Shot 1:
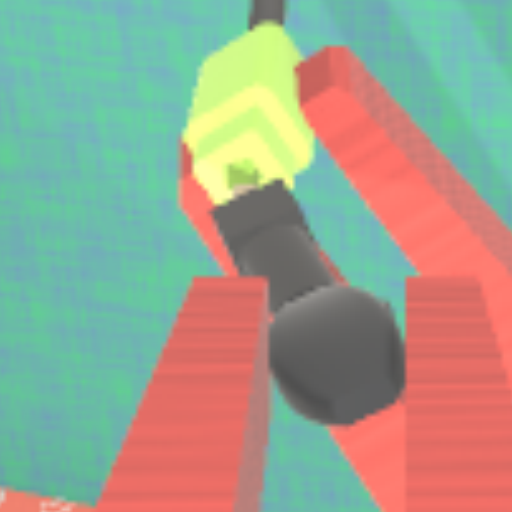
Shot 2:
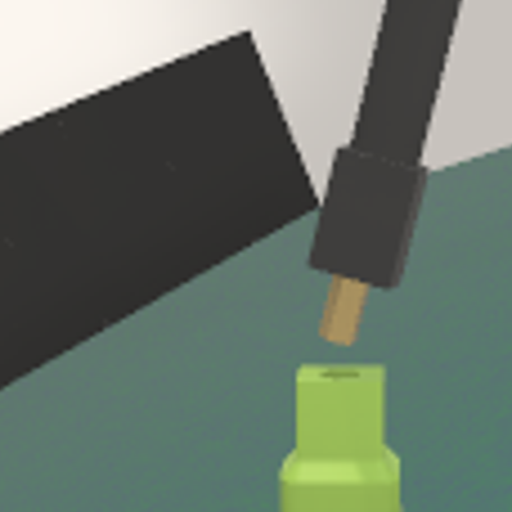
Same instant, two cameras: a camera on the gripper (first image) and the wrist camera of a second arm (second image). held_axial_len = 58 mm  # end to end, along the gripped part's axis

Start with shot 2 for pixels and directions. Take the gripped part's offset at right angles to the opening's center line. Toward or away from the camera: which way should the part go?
Away from the camera
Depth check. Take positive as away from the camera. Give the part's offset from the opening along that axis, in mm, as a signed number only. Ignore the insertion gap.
-1.0
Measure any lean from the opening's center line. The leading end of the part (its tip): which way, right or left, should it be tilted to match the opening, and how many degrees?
Right, 14.4°
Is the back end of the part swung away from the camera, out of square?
No
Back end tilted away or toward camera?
toward
